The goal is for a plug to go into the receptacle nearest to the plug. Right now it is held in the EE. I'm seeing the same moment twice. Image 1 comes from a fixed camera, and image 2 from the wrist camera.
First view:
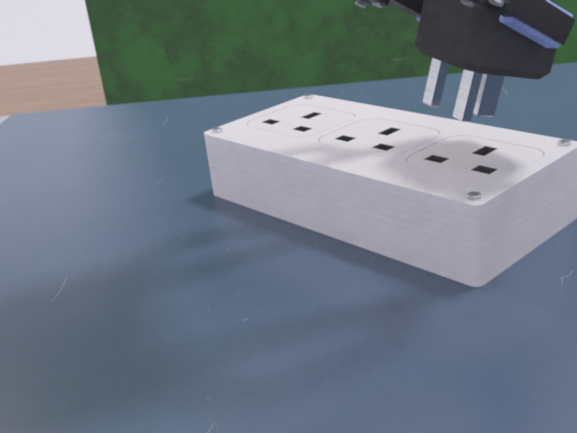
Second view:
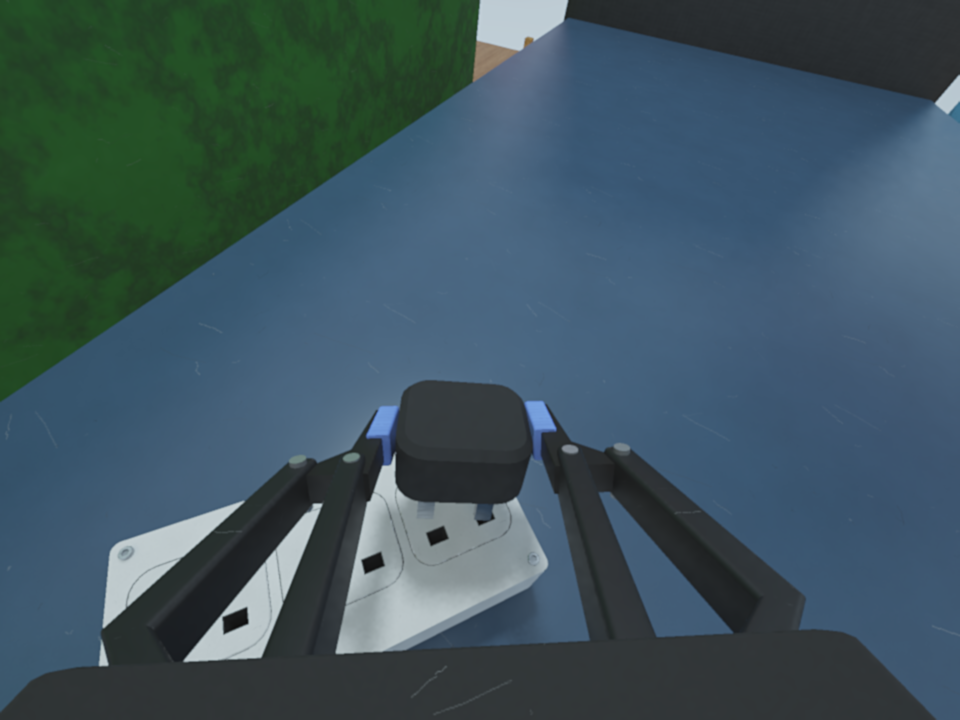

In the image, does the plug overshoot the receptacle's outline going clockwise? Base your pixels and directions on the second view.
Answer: Yes.
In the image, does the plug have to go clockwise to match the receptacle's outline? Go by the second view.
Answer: No.
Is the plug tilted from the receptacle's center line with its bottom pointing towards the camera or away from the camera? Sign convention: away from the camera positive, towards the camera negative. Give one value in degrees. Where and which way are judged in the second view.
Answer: -15.6
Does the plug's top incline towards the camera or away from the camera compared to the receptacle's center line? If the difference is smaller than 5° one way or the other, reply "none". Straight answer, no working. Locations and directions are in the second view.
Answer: Away
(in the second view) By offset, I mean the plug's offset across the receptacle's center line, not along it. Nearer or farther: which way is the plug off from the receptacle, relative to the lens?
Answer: Nearer
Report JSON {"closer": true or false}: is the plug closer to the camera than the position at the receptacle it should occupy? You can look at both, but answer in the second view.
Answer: {"closer": true}
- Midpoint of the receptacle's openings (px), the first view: (473, 156)
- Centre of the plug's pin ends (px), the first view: (466, 113)
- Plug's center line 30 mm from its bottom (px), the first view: (485, 35)
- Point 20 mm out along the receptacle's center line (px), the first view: (473, 107)
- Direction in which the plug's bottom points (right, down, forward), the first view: [-0.16, 0.93, 0.34]
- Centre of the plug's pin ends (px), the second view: (453, 495)
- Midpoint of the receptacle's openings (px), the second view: (453, 505)
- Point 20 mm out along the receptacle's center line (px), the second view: (456, 486)
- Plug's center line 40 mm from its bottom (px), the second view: (464, 422)
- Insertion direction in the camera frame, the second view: [-0.12, 0.65, 0.75]
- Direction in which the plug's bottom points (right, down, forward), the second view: [-0.13, 0.83, 0.54]
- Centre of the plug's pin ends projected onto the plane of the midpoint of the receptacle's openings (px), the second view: (450, 511)
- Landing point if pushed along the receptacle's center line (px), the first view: (466, 157)
